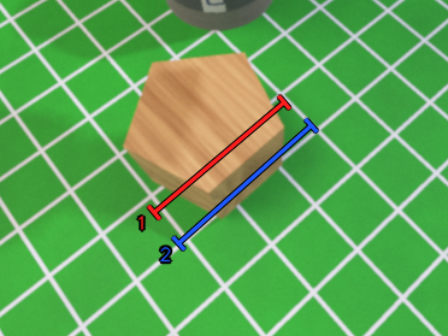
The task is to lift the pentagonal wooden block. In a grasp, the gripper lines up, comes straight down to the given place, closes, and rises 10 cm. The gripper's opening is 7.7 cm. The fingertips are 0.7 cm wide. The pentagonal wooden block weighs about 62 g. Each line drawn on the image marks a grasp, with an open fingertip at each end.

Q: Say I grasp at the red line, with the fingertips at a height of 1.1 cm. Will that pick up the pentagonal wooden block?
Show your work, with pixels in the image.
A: Open fingertips: [154, 212] and [284, 102]
Way in: clear.
The fingers overlap it by 3.2 cm from their tips.
Width at the pads: 5.1 cm
Once gripped, the pads press on it about 20° from head-on.
Weight: about 62 g
Center of mass: [210, 135], 0.6 cm horizontally from the middle of where it's gripped
The pads can hold that.
Answer: Yes
